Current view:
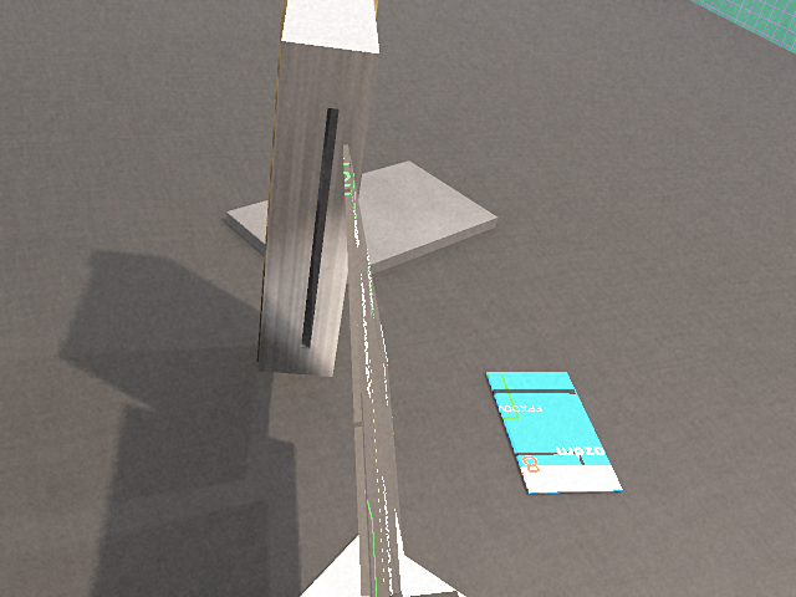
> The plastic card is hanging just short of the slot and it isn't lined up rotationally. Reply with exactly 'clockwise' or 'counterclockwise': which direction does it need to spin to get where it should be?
clockwise
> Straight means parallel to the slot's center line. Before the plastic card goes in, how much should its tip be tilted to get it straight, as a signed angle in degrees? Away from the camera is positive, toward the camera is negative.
+6°
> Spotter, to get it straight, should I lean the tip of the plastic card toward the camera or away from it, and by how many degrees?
Away from the camera, 6°
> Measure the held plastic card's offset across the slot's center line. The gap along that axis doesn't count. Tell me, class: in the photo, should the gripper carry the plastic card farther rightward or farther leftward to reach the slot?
It should carry it farther leftward.
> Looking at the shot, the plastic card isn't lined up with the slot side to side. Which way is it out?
Right
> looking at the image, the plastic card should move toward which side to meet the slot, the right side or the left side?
the left side
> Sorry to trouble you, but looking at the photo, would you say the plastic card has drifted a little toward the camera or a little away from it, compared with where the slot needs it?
away
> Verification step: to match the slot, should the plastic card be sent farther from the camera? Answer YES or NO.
NO
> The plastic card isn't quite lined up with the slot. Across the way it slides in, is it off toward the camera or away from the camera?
away
